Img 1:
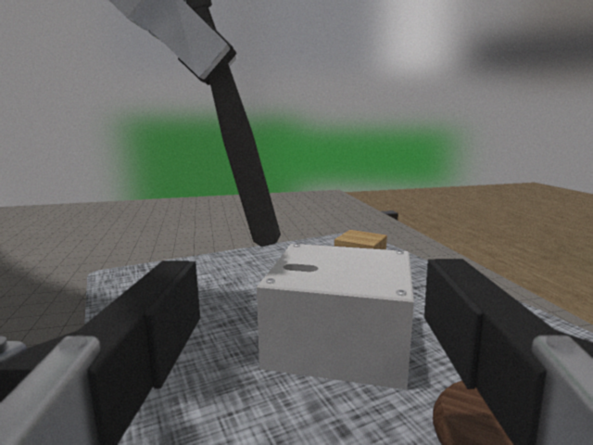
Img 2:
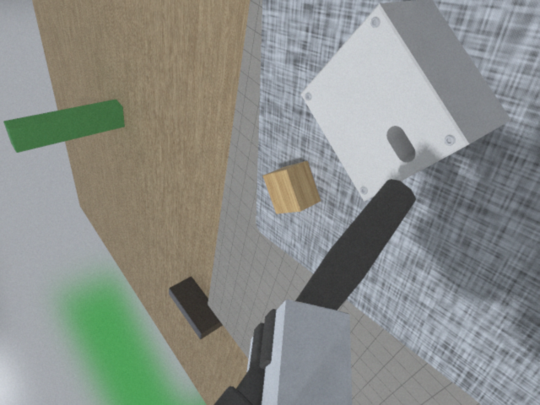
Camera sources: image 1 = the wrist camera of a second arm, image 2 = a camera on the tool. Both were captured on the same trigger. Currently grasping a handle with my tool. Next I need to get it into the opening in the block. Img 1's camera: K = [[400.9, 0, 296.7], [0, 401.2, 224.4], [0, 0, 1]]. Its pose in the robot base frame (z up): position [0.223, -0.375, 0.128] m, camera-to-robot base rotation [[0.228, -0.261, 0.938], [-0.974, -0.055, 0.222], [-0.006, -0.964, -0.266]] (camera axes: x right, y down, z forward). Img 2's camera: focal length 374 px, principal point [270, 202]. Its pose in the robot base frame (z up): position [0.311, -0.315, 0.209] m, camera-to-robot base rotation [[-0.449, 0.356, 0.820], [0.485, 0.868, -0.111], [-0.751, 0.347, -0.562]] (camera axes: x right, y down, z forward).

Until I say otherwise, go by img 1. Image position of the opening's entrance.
[300, 267]
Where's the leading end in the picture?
[268, 244]
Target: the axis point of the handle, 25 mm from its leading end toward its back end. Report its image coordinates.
[256, 202]
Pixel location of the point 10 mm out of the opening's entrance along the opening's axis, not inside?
[300, 250]
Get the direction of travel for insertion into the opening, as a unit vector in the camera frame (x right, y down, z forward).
[0.01, 0.96, 0.27]
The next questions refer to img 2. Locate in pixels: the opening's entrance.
[400, 144]
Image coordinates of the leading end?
[403, 187]
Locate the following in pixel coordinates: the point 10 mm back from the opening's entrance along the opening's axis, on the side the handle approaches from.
[389, 149]
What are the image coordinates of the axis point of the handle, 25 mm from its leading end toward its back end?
[383, 214]
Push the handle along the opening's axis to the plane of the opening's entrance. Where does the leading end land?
[415, 180]
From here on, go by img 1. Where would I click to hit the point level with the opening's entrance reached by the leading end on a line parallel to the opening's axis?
[269, 262]
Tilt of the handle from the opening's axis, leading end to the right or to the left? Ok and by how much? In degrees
13.6° right
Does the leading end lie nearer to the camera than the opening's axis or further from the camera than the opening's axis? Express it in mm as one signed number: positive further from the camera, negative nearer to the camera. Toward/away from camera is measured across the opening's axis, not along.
8.4
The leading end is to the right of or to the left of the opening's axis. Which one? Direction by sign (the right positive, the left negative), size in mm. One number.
-17.4
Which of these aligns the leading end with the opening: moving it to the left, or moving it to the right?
Right
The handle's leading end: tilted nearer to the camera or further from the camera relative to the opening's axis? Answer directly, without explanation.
Further
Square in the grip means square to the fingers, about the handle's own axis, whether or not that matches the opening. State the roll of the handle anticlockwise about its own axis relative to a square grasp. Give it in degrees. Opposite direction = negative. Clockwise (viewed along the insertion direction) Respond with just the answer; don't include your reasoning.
-0.1
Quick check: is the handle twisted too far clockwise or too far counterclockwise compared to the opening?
counterclockwise
